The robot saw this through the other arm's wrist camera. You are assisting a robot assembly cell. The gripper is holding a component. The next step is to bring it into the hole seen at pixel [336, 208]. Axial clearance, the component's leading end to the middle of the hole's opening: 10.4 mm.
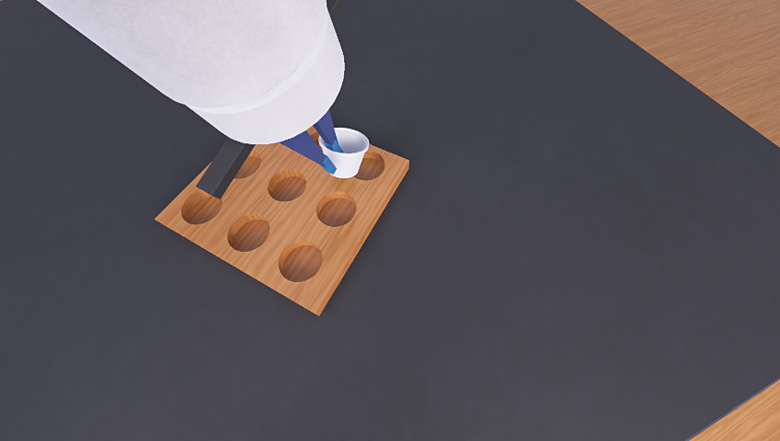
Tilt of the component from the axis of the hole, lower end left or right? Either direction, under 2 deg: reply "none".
left
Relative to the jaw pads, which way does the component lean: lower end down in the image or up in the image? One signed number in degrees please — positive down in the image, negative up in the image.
36
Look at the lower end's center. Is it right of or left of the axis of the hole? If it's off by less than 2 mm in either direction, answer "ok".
right
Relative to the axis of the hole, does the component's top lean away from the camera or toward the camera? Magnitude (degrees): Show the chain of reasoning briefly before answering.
Lower end at (342, 168)
20 mm back along its center line: (343, 146)
If it were straight, that would be at (338, 151)
The difference has a component of 4.9 px away from the camera
At about 1.04 px/mm, that's 4.9 / 1.04 = 4.7 mm
Its top leans asin(4.7 / 20) = 14° that way, so its lower end points toward the camera
Answer: 14 deg away
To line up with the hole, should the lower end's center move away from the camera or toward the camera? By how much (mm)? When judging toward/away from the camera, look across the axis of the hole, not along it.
28.7 mm toward
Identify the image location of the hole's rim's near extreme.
(341, 225)
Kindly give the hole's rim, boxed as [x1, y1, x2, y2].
[316, 191, 356, 226]
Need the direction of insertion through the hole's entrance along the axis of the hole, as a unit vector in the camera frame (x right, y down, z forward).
[0.01, 0.45, 0.89]
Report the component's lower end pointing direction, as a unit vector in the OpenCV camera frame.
[-0.17, 0.69, 0.70]
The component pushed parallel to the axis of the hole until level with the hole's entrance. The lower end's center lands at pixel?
(344, 175)
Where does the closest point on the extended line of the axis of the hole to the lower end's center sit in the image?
(333, 202)
